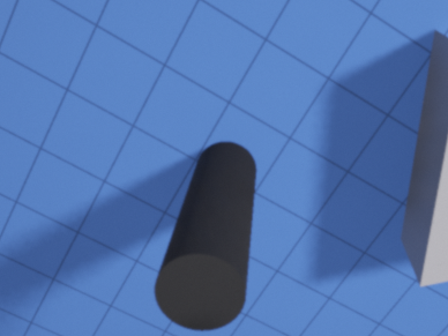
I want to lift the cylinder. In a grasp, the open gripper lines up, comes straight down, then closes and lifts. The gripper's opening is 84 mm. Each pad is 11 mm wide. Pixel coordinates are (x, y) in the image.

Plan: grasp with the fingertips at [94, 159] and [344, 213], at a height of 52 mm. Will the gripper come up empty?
Yes
